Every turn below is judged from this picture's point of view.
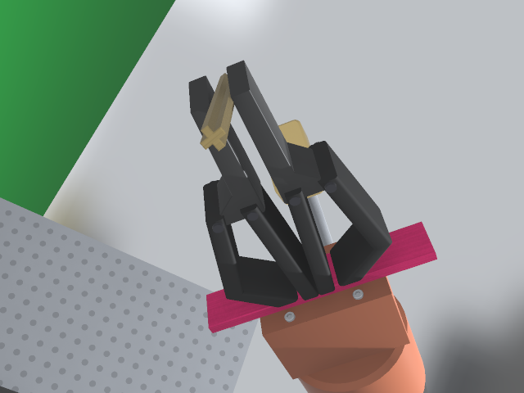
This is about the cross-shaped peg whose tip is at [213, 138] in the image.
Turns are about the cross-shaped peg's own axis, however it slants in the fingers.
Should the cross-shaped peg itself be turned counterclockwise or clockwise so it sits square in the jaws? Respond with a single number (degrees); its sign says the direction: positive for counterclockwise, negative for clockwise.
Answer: -18
